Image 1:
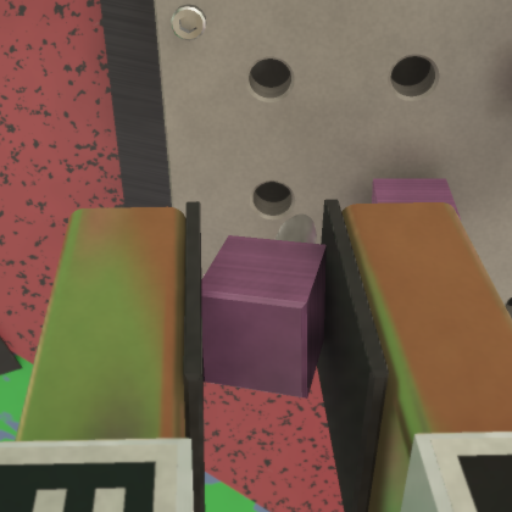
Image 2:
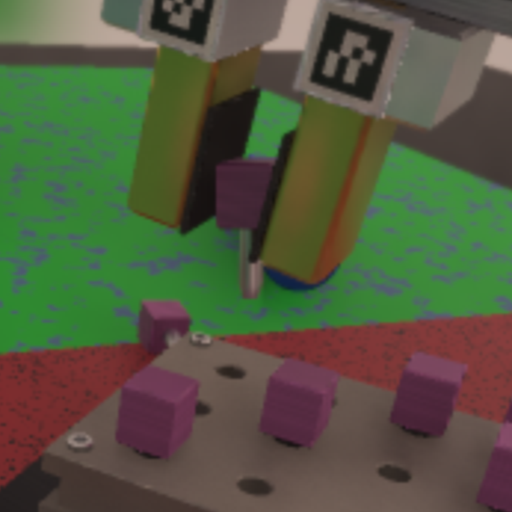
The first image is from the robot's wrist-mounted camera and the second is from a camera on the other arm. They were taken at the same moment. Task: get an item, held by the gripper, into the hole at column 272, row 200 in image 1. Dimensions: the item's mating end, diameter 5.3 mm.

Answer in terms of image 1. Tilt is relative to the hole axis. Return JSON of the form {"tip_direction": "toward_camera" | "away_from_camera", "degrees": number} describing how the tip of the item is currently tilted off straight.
{"tip_direction": "away_from_camera", "degrees": 6}

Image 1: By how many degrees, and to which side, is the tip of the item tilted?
11° to the right

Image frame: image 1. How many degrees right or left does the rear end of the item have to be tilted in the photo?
11° right.

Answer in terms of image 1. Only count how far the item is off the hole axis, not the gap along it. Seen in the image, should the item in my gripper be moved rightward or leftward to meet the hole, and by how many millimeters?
Leftward, 5 mm

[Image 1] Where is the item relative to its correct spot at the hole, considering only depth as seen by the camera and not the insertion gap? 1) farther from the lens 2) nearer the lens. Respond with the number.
2

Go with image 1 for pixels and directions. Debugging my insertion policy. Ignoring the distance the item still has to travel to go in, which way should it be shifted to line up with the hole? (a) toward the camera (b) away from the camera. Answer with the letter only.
b

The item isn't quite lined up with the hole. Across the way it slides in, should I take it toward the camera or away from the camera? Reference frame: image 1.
away
